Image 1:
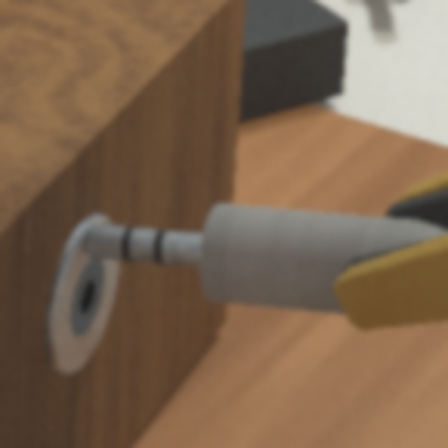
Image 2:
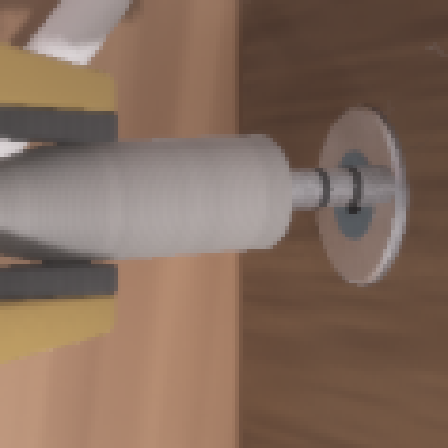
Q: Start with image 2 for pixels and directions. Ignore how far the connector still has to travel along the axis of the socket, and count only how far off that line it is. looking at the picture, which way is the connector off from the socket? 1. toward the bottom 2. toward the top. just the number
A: 2

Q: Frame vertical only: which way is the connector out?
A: Toward the top

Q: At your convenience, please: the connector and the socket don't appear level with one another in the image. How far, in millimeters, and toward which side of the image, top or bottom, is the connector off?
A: Toward the top, 1.1 mm

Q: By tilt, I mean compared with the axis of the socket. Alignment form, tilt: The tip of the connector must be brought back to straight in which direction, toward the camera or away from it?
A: The tip must be brought back 8° toward the camera.

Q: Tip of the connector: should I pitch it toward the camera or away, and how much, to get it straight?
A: Toward, 8°

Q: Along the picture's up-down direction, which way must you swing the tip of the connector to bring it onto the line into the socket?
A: Downward

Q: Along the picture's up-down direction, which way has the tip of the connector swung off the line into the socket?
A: Upward

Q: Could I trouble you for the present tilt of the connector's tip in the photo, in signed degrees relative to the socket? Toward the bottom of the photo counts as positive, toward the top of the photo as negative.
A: -3°

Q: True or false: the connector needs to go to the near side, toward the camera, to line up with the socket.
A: False

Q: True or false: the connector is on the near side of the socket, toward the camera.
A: True
